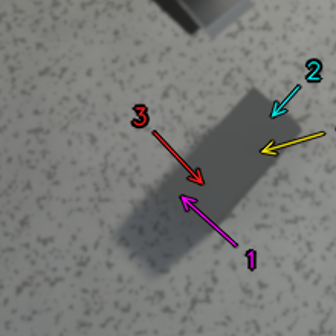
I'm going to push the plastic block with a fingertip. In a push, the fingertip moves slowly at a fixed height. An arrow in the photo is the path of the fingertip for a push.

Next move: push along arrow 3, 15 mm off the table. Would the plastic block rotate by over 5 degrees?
Yes.
